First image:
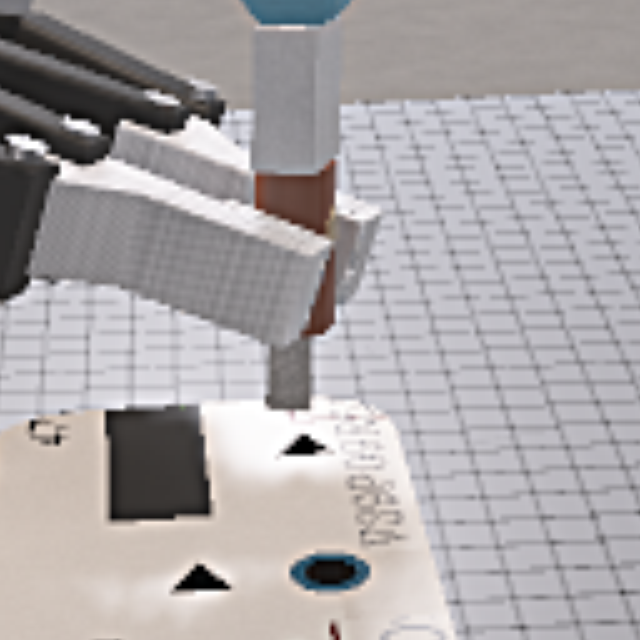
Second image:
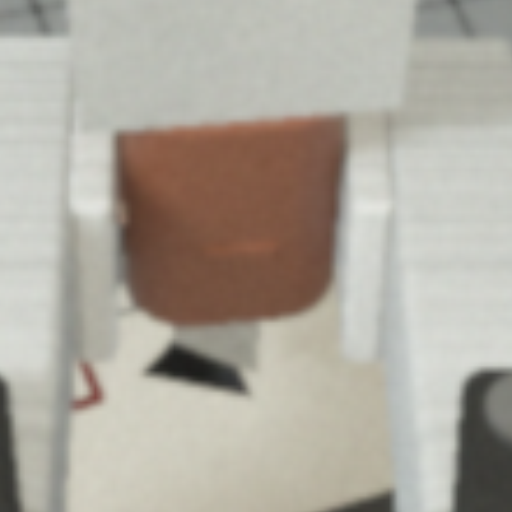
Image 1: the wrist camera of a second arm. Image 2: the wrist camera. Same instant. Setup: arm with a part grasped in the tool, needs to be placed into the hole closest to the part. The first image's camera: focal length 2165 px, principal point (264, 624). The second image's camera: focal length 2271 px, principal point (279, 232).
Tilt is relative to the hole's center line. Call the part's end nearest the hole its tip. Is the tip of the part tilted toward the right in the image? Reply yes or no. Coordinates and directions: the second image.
yes
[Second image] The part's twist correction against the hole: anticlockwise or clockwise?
The twist correction is anticlockwise.
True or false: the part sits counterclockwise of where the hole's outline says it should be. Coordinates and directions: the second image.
False.
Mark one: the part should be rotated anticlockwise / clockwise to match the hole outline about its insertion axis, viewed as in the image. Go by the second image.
anticlockwise
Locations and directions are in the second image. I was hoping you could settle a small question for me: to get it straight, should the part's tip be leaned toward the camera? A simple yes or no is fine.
Yes
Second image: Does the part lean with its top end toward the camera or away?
toward
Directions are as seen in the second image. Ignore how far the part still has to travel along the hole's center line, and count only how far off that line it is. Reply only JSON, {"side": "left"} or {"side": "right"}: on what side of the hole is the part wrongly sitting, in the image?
{"side": "right"}
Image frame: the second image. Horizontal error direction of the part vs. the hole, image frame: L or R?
R
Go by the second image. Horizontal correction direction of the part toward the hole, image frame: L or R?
L
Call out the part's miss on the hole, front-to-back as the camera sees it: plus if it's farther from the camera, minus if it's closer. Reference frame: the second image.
-1.1 mm
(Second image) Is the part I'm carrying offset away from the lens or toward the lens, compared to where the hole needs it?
It's offset toward the lens.
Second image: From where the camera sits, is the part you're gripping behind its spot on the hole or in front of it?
In front
